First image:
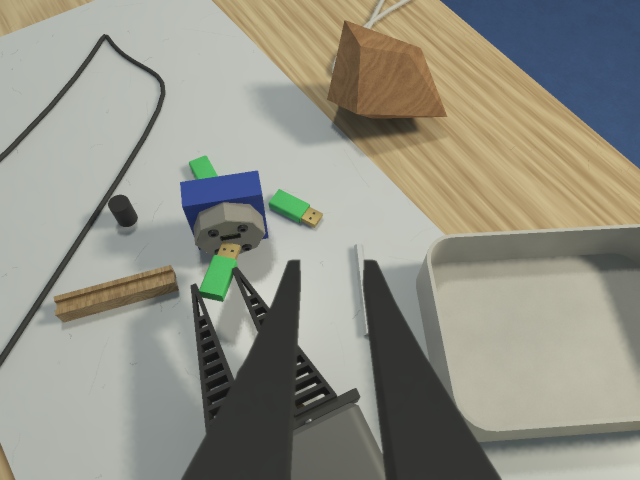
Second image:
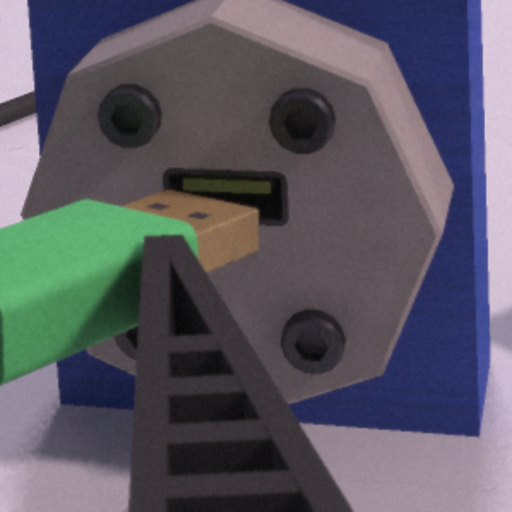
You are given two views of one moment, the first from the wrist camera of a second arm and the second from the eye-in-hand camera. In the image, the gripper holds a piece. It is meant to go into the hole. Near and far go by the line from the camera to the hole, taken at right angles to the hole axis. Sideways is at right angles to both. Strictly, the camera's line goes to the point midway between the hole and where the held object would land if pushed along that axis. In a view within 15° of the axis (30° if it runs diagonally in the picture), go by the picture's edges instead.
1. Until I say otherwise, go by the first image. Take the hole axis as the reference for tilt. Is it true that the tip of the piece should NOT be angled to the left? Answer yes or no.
no
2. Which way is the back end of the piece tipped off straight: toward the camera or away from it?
The back end is tipped toward the camera.
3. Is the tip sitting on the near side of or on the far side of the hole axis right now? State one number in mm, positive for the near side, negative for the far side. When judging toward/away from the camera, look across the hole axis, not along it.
0.0
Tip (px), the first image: (231, 245)
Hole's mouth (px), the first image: (230, 236)
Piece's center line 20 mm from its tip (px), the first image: (221, 270)
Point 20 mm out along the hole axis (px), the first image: (234, 263)
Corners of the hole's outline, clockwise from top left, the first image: (220, 236), (239, 233), (240, 237), (221, 240)
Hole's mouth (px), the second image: (225, 196)
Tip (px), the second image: (212, 219)
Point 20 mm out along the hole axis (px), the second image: (181, 274)
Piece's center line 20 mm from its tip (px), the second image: (85, 269)
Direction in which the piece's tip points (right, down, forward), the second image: [0.65, -0.09, 0.75]
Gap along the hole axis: 6.3 mm
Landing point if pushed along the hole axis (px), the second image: (225, 196)
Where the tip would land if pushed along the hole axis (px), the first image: (230, 236)
